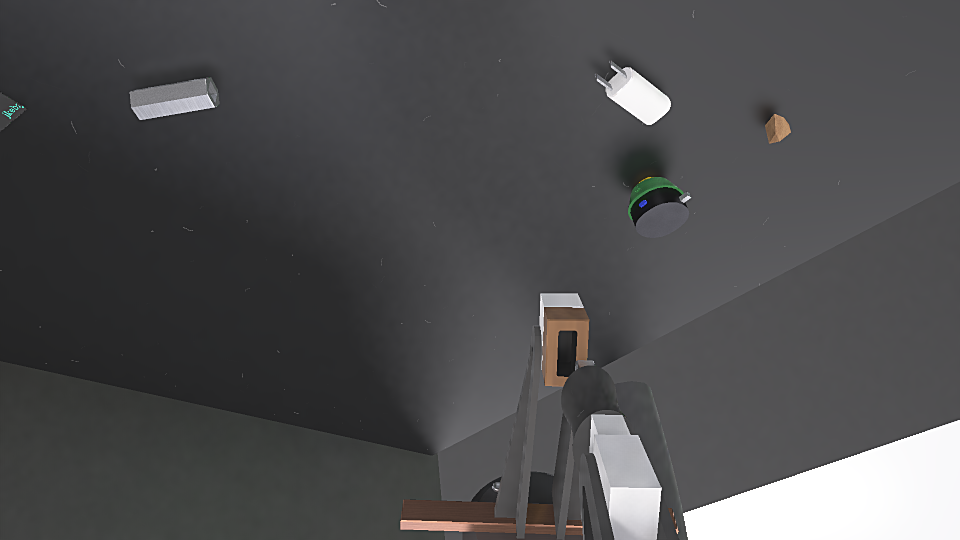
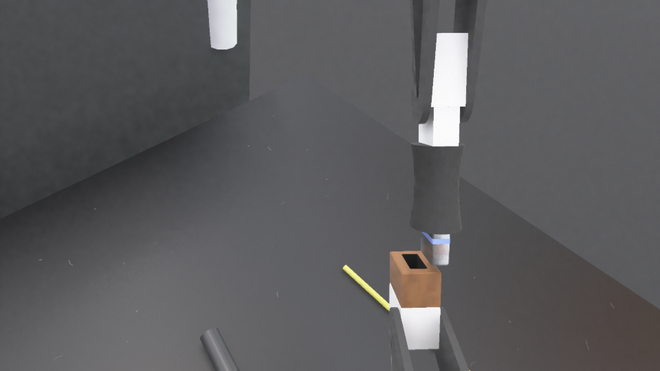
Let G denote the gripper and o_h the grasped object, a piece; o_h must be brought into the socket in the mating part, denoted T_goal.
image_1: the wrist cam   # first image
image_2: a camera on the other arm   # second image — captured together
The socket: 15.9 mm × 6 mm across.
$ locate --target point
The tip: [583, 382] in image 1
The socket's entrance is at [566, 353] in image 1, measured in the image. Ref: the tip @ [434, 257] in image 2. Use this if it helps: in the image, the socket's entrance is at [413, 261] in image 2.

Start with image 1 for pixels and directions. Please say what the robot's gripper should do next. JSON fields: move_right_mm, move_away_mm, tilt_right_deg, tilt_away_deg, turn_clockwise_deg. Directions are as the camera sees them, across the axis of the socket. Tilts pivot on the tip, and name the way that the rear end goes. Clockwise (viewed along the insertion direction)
{"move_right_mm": -2.2, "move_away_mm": -9.1, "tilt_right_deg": 0, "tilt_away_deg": 0, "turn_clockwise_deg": 0}
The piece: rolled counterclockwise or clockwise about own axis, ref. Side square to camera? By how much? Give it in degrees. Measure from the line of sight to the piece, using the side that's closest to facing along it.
19 deg clockwise
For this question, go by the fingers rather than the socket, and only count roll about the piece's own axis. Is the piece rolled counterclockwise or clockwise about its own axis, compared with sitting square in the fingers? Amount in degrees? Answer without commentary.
0 deg
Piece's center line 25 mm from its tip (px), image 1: [596, 421]
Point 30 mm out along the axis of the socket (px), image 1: [580, 397]
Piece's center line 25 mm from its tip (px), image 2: [436, 184]
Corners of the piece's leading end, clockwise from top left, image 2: [420, 251], [436, 250], [448, 265], [431, 265]
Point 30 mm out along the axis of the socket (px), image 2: [415, 177]
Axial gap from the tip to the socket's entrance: 3.8 mm
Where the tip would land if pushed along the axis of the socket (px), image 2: [433, 268]
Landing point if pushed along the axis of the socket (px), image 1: [581, 376]
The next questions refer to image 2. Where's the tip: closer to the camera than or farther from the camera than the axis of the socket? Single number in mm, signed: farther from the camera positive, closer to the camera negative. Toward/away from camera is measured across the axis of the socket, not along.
-6.4
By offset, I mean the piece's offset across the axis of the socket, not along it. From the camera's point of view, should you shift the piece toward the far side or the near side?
The far side
